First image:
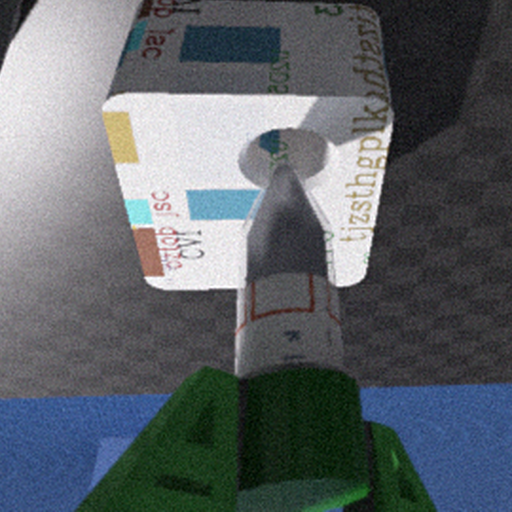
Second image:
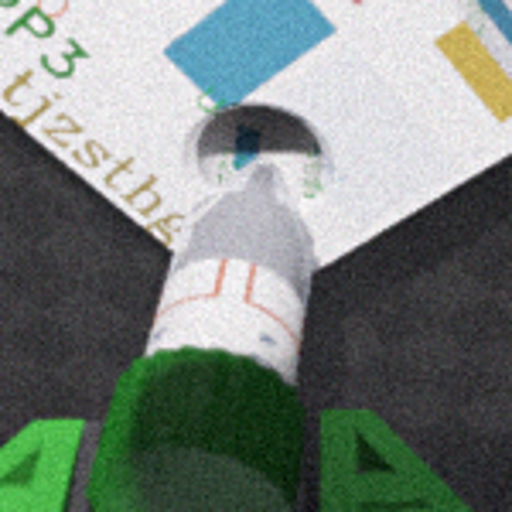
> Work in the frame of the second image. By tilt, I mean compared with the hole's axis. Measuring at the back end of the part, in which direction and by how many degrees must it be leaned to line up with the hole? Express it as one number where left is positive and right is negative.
-3.5°

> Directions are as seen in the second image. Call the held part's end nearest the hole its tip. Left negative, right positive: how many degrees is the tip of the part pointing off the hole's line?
3.5°

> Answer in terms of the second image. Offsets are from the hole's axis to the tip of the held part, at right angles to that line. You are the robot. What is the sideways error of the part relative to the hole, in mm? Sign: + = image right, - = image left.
+0.7 mm

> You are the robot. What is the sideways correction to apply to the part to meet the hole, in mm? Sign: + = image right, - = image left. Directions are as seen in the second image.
-0.7 mm
